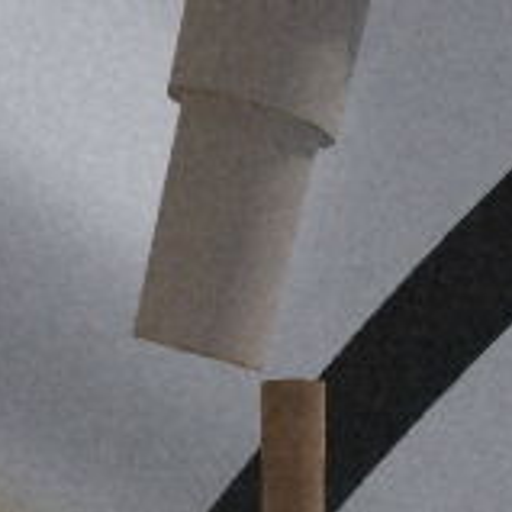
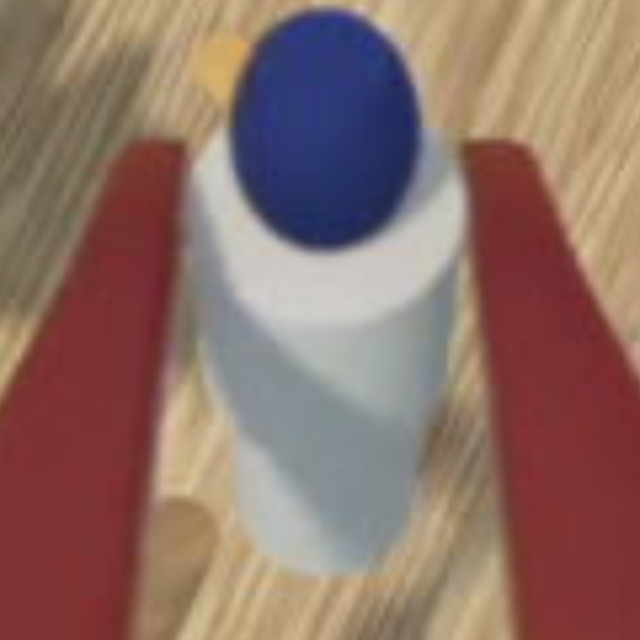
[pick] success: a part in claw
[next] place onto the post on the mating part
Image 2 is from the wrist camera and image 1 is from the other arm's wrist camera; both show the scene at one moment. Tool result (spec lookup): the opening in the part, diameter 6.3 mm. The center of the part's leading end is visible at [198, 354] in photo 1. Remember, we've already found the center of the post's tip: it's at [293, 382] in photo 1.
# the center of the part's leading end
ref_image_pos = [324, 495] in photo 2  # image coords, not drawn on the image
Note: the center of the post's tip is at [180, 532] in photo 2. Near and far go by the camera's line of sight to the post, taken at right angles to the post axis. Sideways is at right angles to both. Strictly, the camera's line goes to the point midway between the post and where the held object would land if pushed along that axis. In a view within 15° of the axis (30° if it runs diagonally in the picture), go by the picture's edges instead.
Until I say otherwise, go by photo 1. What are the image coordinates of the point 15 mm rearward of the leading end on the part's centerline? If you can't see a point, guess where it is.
[235, 188]

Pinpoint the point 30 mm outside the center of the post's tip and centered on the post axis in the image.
[293, 26]

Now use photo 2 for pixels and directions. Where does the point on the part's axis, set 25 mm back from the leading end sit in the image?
[324, 319]

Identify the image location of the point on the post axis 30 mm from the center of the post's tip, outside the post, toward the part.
[281, 288]

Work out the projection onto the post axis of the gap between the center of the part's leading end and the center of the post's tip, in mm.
3.1

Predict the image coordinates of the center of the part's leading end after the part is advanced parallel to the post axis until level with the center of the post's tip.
[313, 516]

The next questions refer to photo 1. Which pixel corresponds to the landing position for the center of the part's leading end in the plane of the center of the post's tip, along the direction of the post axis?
[198, 388]

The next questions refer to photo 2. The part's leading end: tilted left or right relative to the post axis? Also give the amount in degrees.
12° right

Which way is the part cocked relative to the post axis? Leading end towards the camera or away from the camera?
away

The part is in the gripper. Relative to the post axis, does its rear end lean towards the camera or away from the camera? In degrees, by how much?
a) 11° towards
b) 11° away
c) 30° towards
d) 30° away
a

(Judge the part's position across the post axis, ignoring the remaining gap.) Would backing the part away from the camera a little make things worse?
Yes

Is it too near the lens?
No

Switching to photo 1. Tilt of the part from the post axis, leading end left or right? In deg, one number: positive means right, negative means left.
-14

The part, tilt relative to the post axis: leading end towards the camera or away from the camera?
away

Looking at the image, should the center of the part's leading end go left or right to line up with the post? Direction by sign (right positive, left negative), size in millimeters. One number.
8.9
